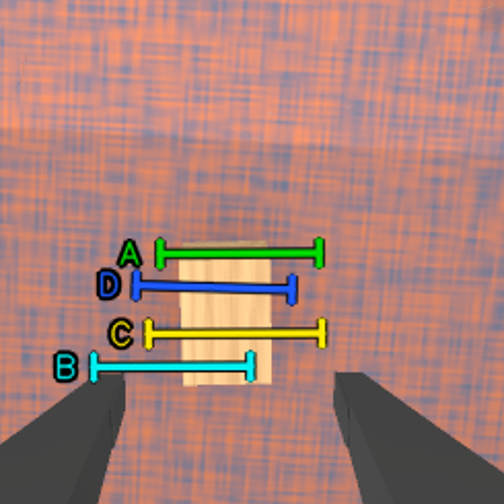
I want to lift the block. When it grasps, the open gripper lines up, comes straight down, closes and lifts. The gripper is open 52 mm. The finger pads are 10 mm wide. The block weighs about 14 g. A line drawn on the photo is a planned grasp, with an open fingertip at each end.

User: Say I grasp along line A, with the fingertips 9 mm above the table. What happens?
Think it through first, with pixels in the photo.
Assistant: Open fingertips: (160, 253) and (319, 252)
Way in: clear.
The fingers overlap it by 10 mm from their tips.
Width at the pads: 28 mm
Once gripped, the pads press on it head-on.
Weight: about 14 g
Center of mass: (226, 310), 19 mm horizontally from the middle of where it's gripped
The pads can hold that.
Answer: It's held firmly, and lifts cleanly.
